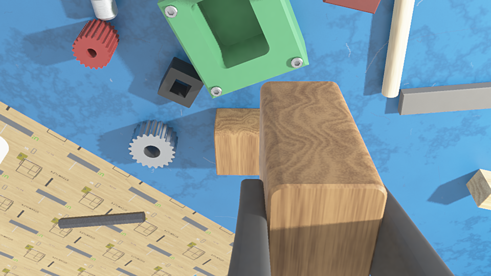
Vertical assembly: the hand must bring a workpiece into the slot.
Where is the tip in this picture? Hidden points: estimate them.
(296, 127)
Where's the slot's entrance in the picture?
(231, 30)
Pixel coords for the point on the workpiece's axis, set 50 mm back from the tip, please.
(314, 212)
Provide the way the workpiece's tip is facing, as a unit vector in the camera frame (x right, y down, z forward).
[0.00, -0.51, 0.86]
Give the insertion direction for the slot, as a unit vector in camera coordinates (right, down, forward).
[0.01, -0.65, 0.76]
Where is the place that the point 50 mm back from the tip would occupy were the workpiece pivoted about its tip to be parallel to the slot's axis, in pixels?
(309, 231)
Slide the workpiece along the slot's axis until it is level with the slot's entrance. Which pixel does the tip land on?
(285, 36)
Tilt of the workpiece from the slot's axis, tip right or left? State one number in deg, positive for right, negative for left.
-1
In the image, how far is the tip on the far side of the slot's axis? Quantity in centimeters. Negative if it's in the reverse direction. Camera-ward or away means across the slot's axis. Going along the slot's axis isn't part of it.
0.4
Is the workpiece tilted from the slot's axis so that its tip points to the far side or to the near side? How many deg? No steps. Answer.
far side, 10 deg
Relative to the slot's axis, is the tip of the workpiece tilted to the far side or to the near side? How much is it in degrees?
far side, 10 deg
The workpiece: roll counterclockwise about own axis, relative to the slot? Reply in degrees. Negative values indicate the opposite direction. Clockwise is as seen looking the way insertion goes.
-23
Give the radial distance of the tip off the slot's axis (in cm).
2.9 cm
